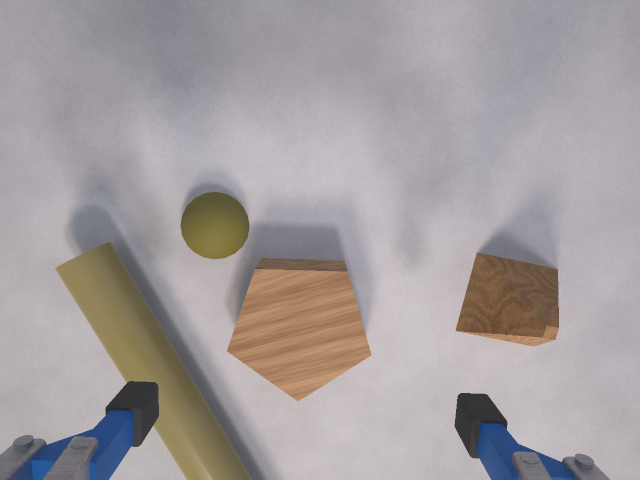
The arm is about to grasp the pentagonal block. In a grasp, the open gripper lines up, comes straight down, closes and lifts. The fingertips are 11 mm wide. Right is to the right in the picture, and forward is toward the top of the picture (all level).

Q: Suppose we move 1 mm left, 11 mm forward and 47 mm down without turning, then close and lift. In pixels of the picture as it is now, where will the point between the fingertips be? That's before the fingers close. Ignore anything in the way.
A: (308, 325)

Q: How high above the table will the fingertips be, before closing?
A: 13 mm

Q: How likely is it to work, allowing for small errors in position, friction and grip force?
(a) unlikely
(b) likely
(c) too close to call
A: b

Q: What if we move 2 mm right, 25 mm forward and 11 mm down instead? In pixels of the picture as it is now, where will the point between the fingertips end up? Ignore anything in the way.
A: (313, 326)

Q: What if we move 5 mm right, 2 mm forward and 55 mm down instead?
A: (319, 337)
